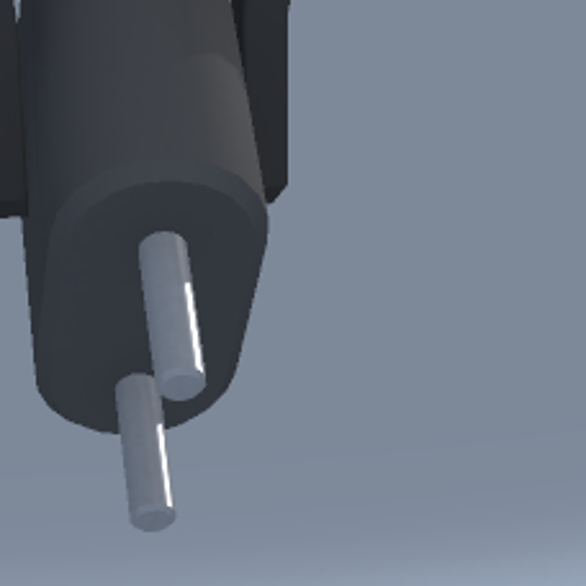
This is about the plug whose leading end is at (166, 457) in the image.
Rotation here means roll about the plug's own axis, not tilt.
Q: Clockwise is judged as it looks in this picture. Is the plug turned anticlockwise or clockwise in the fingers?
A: Clockwise
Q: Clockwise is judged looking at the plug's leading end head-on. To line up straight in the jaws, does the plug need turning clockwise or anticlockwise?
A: Anticlockwise
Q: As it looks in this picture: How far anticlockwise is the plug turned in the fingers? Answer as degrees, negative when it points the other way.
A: -6
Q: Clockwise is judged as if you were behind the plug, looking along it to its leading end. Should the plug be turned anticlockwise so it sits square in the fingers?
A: No
